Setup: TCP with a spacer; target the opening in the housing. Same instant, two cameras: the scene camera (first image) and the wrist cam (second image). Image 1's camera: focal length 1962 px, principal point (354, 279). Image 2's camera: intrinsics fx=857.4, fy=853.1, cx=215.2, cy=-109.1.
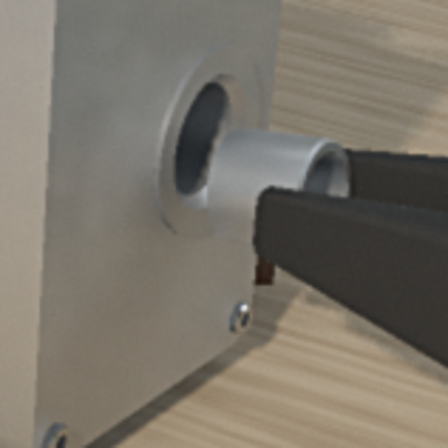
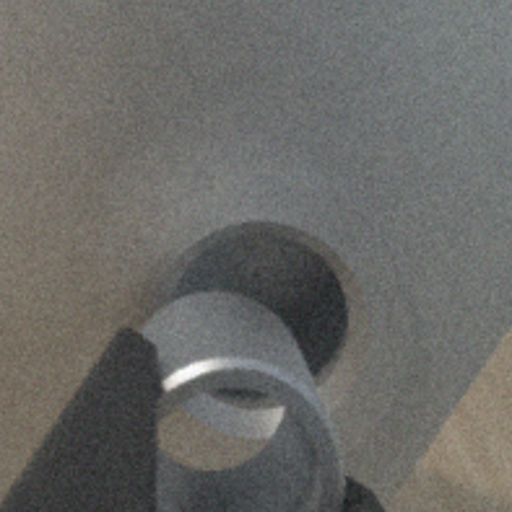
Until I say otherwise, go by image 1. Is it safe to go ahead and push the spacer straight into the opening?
No. Tilt the spacer's back end 8 degrees toward the bottom of the picture and 4 degrees to the far side, pivoting on its leading end. Shift the spacer 5.7 mm toward the top of the picture and 0.6 mm to the far side. Then guide it straight in.

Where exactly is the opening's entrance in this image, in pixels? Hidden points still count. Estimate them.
(211, 142)

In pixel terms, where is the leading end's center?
(236, 184)

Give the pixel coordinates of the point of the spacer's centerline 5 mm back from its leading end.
(261, 187)

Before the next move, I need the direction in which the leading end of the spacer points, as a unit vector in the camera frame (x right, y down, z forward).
[-0.89, -0.13, 0.44]

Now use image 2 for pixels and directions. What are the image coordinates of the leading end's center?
(213, 390)

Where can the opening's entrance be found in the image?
(259, 330)

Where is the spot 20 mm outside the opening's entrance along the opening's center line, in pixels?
(271, 447)

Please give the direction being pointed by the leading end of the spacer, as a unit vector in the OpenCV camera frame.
[-0.08, 0.14, 0.99]

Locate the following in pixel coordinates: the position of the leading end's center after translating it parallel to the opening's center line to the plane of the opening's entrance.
(213, 352)

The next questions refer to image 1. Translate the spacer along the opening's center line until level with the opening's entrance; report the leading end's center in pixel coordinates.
(200, 173)

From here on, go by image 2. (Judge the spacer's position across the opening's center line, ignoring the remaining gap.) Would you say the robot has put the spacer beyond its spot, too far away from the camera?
Yes
